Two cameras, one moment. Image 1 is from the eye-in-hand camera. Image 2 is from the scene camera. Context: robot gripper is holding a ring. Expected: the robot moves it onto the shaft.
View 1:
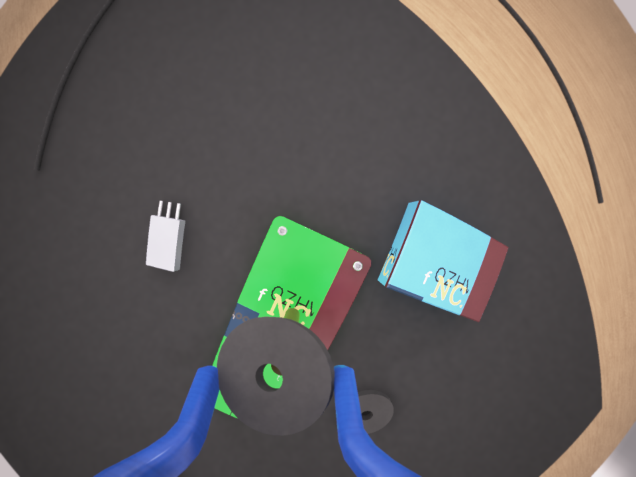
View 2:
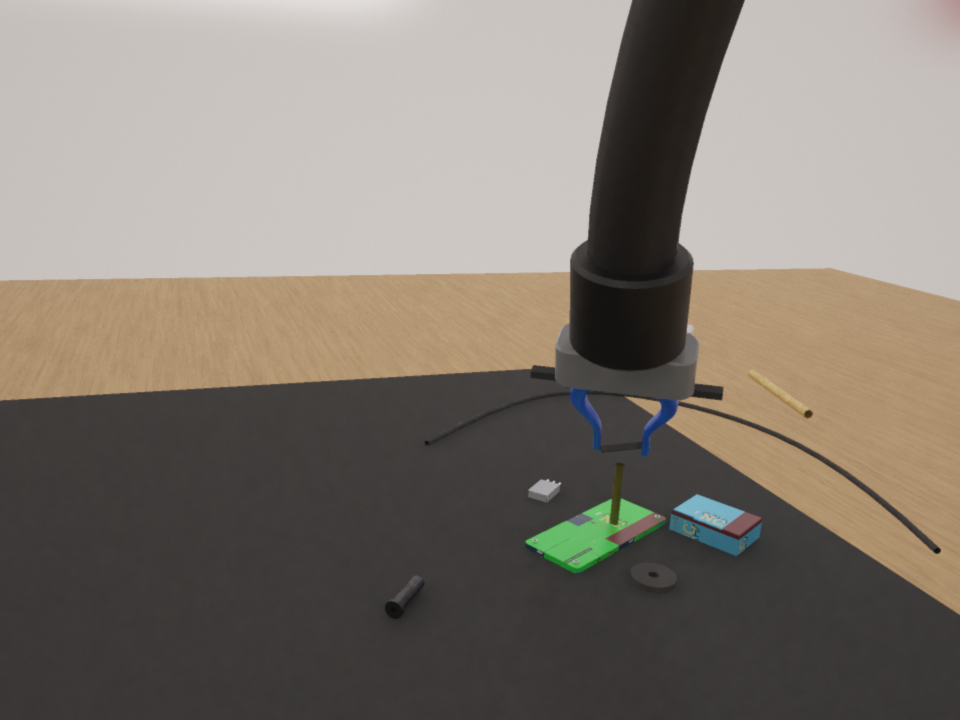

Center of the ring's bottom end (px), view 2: x=621, y=450
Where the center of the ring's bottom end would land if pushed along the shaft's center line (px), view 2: x=620, y=462

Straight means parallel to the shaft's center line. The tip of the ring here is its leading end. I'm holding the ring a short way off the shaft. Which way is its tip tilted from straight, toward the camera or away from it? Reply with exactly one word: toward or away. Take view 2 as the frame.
toward
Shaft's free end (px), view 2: x=620, y=464
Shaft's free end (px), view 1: x=282, y=366
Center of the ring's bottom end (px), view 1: x=275, y=375
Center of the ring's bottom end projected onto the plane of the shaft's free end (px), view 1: x=279, y=357
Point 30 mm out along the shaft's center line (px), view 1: x=268, y=440
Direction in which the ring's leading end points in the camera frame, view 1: [0.25, 0.30, 0.92]

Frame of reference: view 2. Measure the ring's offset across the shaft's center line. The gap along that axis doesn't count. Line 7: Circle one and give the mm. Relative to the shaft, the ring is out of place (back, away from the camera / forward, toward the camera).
Back, away from the camera, 3 mm

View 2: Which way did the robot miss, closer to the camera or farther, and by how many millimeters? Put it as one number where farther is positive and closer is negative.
+3 mm
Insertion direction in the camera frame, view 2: [-0.05, 0.96, 0.29]
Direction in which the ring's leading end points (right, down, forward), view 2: [0.09, 0.98, -0.15]

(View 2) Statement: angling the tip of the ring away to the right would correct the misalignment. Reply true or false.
false

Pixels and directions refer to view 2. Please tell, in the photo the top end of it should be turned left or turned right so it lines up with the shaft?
right

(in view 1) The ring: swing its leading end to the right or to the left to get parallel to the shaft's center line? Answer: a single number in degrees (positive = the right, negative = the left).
-20.0

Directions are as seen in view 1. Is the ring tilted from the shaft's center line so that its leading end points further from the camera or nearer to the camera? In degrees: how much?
17.6° further
